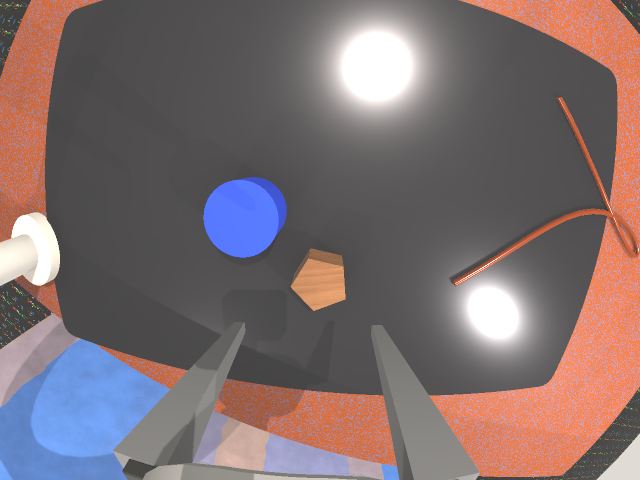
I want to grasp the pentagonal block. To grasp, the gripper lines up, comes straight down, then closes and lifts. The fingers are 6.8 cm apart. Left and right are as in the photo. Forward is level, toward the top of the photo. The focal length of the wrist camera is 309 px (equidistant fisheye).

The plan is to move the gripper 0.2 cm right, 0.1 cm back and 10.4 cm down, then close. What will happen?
It's held firmly, and lifts cleanly.

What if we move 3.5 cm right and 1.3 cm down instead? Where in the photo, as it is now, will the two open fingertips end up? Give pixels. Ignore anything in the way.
(310, 317) and (426, 315)

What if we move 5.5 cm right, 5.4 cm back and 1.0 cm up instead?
(343, 413) and (451, 405)
